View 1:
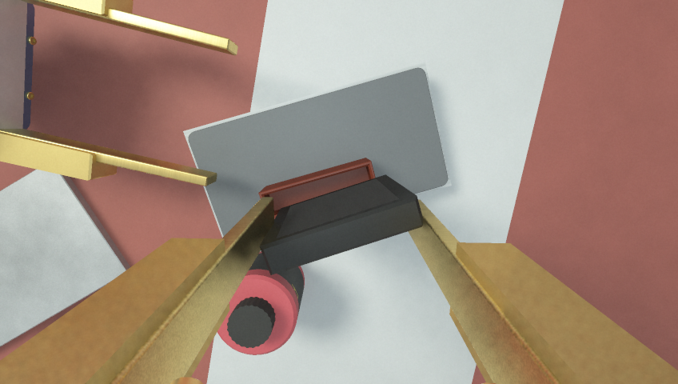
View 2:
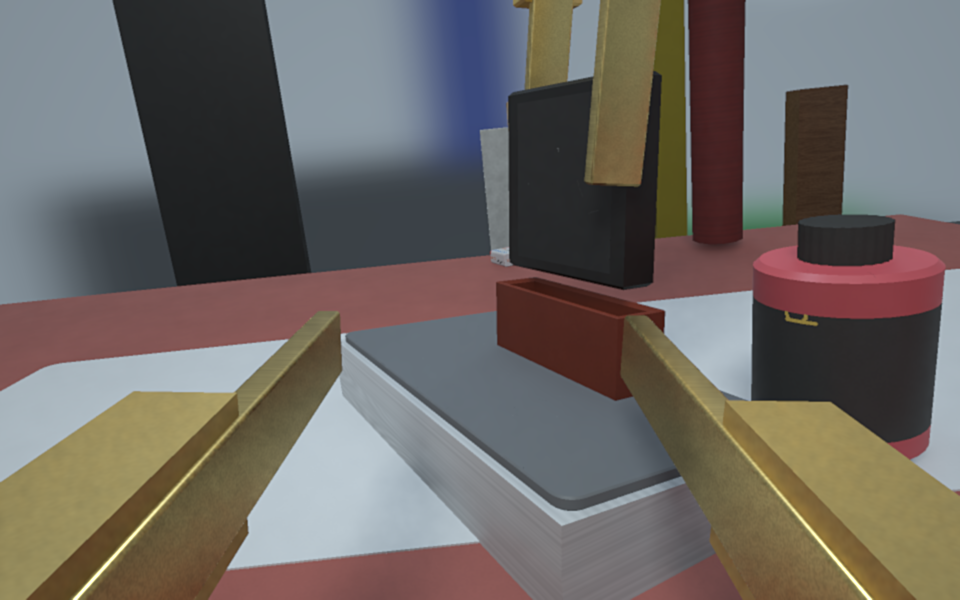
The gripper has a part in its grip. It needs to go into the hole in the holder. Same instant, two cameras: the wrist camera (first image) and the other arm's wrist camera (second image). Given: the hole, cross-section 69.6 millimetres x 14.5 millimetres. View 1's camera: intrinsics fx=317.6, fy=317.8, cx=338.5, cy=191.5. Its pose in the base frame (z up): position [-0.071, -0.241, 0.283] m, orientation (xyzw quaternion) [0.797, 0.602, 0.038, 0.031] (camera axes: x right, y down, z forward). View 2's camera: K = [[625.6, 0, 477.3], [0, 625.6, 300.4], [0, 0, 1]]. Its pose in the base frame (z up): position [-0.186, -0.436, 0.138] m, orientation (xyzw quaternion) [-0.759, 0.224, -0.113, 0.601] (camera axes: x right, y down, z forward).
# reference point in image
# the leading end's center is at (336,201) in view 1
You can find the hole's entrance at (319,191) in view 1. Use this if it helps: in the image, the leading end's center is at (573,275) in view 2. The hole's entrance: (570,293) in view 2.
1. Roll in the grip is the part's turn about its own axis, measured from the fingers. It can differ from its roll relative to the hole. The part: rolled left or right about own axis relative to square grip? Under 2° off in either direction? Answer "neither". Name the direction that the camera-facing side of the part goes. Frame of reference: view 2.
right

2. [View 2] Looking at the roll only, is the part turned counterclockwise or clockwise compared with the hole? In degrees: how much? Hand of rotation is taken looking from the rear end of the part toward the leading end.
counterclockwise, 2°

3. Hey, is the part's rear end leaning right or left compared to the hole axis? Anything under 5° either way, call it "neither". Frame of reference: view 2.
neither

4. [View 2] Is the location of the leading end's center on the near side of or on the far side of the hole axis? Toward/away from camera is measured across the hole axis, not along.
far side

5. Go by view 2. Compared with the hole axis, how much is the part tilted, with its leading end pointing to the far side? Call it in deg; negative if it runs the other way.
0
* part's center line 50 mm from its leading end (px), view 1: (340,223)
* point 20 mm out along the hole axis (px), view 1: (318,197)
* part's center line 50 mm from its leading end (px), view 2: (575,140)
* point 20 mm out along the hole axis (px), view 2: (571,239)
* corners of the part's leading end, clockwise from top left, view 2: (514,265), (534,263), (646,286), (623,290)
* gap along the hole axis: 4.9 mm
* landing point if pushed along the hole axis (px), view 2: (573,287)
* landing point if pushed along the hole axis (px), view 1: (336,199)
